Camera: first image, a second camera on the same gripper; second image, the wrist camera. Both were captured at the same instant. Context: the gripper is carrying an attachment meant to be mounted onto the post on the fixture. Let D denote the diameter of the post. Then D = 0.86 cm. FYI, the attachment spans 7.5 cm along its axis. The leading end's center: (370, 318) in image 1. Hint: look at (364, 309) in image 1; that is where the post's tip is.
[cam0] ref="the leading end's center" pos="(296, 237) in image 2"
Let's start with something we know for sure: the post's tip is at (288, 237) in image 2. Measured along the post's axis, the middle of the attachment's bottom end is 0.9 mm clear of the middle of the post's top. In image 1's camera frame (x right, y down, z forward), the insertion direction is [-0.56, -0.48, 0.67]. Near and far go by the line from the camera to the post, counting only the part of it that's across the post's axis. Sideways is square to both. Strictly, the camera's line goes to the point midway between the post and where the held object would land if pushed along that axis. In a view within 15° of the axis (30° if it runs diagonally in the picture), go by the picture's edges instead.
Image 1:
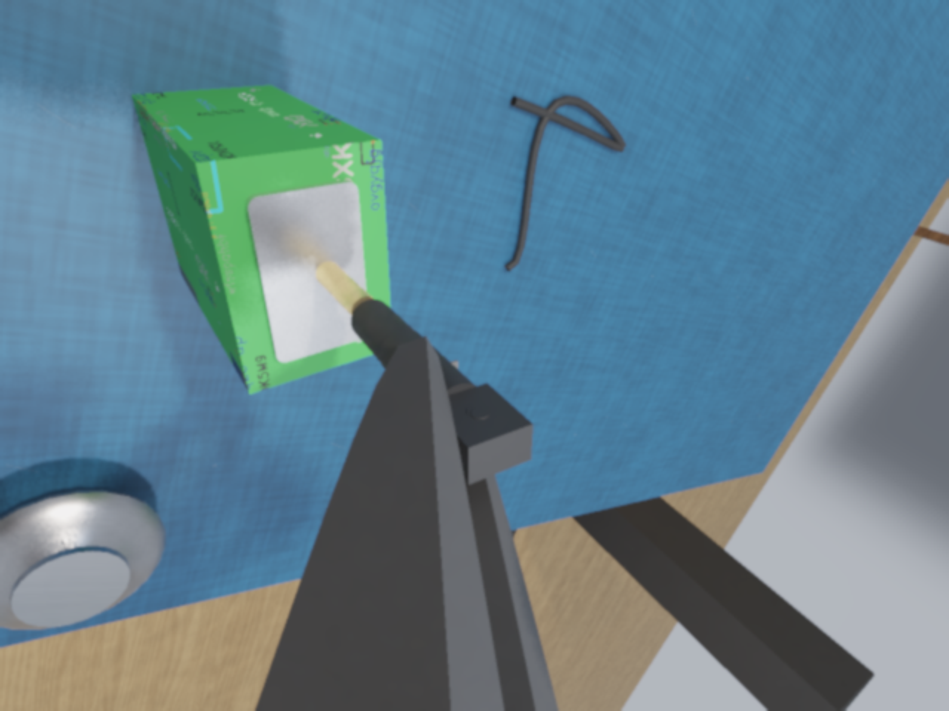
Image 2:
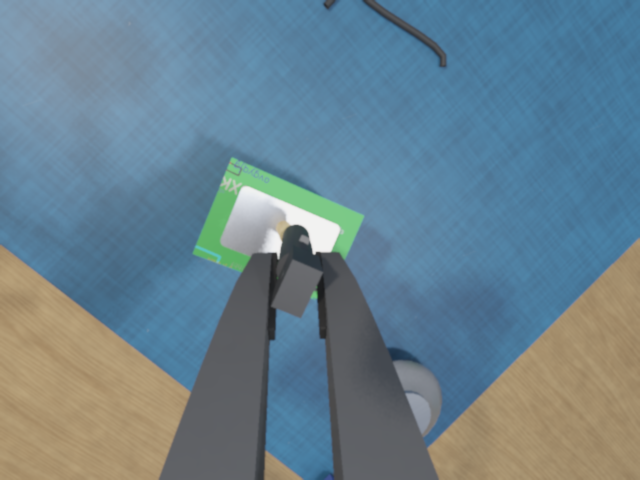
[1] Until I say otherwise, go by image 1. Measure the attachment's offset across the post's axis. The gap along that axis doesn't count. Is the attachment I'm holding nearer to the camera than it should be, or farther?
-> It's farther than it should be.
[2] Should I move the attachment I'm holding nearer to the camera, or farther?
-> I should move it nearer.
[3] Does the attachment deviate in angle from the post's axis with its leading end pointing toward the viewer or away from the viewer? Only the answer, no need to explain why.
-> away
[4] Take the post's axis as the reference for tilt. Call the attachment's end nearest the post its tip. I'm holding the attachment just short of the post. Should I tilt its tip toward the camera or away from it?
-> Toward the camera.
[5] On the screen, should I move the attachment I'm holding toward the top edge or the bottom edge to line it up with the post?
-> top
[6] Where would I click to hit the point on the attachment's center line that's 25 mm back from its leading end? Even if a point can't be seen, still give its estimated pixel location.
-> (404, 353)
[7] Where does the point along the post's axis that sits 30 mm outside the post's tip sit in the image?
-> (413, 356)
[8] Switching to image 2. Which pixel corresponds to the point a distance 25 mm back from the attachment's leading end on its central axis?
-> (296, 249)
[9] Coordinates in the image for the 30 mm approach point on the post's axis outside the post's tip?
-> (295, 249)
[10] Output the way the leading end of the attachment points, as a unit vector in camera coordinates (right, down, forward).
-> [-0.06, -0.21, 0.98]
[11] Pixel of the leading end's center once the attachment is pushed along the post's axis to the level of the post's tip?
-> (296, 236)
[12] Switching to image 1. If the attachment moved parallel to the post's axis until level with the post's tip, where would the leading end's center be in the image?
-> (369, 317)
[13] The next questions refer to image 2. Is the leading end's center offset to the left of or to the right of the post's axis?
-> right
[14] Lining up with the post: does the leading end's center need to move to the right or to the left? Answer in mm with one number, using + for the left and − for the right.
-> 3.6
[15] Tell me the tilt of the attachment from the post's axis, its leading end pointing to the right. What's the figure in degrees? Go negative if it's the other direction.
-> 6
